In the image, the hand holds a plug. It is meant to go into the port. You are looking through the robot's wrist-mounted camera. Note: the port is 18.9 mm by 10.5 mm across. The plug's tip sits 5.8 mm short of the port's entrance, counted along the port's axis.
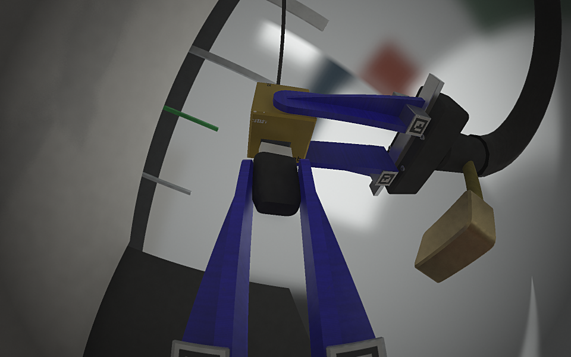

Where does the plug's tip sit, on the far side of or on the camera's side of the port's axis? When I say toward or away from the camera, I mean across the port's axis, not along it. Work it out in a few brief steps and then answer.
Leading end at [274, 150], port at [274, 146]
Gap along the axis ≈ 5.8 mm
Pushed straight in, it lands at [274, 144]
Its miss has a component of 2.3 px towards the camera
Scale that way ≈ 1.24 px/mm
Offset = 2.3 / 1.24 = 1.9 mm
=> camera's side
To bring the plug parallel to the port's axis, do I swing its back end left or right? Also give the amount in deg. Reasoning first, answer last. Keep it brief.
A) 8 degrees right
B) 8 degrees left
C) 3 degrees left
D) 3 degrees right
Leading end at [274, 150]
30 mm back along its center line: [276, 190]
If it were straight, that would be at [273, 187]
The difference has a component of 3.1 px right
At about 1.93 px/mm, that's 3.1 / 1.93 = 1.6 mm
Its back end leans asin(1.6 / 30) = 3° that way, so its leading end points left
=> C
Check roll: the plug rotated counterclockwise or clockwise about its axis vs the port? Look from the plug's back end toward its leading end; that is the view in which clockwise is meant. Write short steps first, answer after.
Across its leading end, its midline runs from [259, 147] to [288, 153]
Matched to the port, that would run from [258, 149] to [289, 151]
So it's rolled about 9° clockwise
=> clockwise
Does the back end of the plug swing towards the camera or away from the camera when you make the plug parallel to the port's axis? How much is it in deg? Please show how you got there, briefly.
If it were straight, the plug would be seen about 39° from end-on
It's seen about 44° from end-on
Its back end leans 44 - 39 = 5° away from the camera, so its leading end points towards the camera
=> towards, 5 degrees
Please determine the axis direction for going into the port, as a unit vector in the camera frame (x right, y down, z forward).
[-0.04, -0.72, 0.70]
